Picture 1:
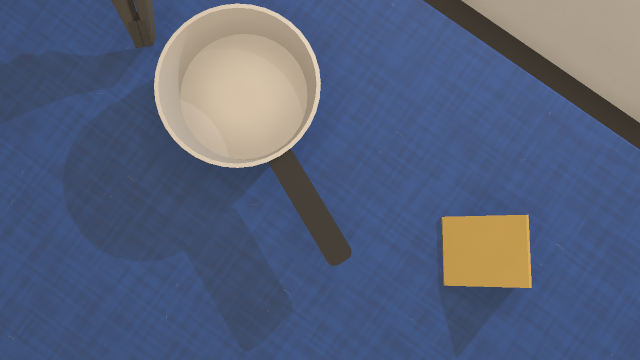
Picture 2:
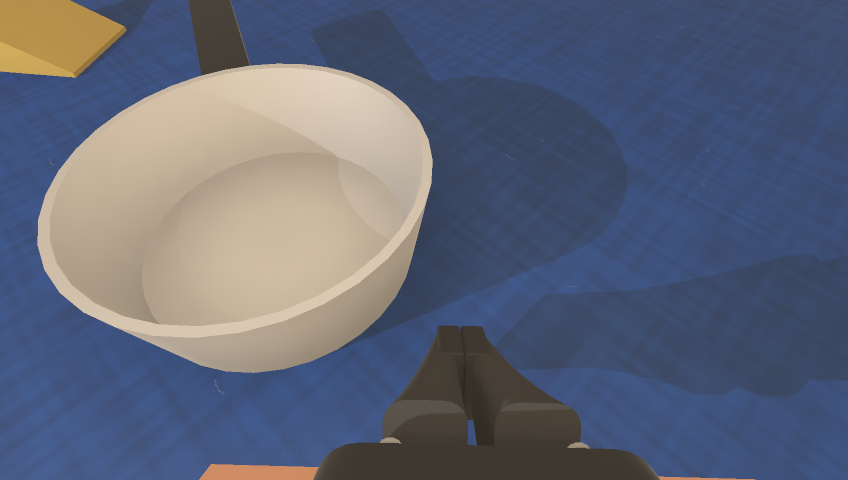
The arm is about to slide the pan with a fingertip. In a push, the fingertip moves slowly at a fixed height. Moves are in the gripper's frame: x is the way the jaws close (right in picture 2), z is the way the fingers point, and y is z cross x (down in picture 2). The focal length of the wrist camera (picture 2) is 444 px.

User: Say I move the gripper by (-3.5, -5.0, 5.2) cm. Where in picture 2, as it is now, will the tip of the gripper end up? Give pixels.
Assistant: (378, 198)

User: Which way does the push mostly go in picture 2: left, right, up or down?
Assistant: up

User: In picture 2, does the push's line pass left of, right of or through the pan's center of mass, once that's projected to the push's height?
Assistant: Right of it

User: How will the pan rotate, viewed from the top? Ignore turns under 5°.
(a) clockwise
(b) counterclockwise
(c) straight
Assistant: b

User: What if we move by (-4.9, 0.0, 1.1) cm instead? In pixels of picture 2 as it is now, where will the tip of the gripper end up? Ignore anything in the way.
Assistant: (325, 339)

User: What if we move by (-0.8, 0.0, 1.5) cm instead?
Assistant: (436, 337)

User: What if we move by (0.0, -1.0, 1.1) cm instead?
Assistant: (458, 316)
